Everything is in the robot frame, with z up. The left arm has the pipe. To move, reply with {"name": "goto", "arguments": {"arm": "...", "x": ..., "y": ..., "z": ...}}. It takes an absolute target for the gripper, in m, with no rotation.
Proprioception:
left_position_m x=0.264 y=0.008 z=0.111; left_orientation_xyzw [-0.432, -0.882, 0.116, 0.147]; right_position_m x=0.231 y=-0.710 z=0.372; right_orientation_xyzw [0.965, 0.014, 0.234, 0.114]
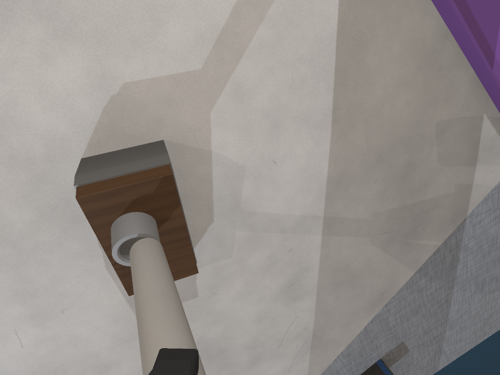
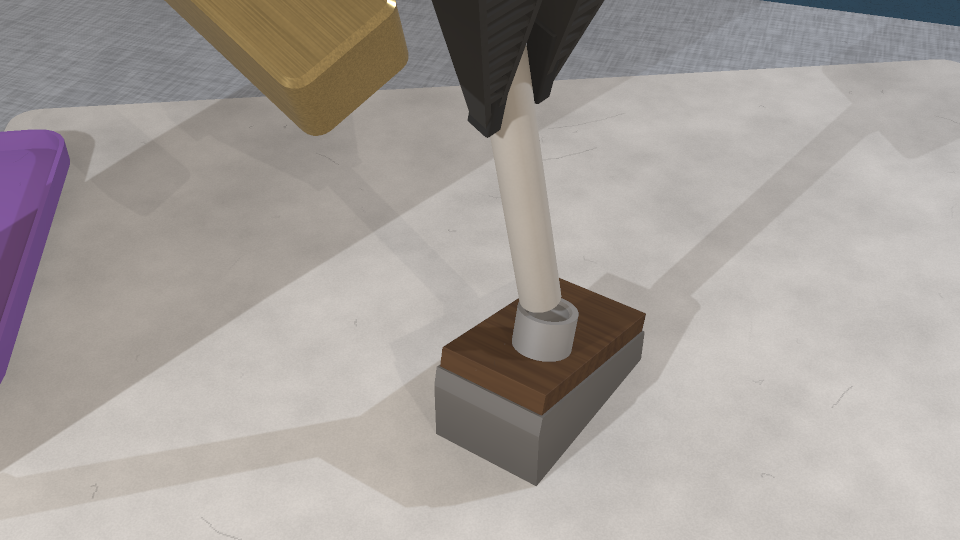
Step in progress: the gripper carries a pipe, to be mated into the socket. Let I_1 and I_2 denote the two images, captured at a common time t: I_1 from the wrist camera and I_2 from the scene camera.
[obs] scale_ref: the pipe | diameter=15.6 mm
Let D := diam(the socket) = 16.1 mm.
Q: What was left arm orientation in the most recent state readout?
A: [-0.432, -0.882, 0.116, 0.147]
